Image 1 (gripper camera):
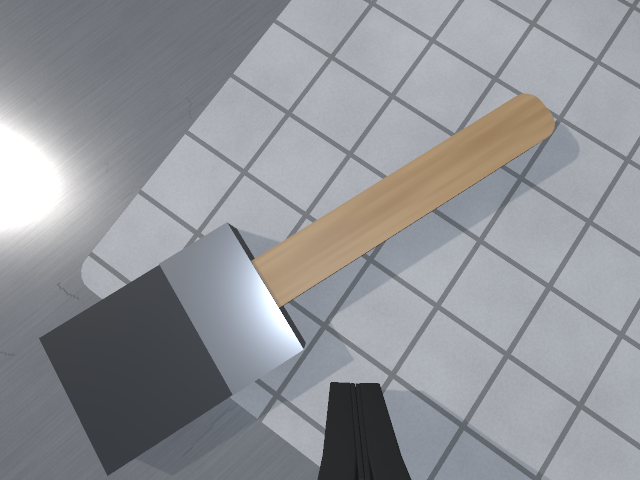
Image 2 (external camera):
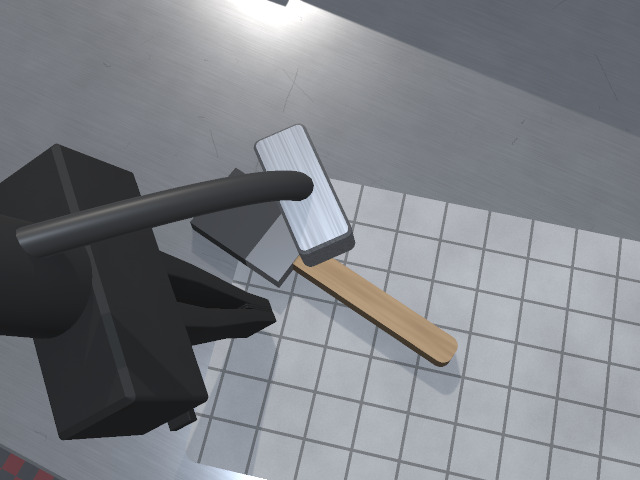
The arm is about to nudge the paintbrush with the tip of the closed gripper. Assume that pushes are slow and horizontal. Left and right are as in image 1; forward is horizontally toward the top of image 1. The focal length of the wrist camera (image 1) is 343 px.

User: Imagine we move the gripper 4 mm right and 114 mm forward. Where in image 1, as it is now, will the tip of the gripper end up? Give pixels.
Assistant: (361, 85)

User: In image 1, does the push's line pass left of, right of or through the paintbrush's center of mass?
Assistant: Right of it

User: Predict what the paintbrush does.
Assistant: It slides, and turns counterclockwise by about 30° (seen from above).
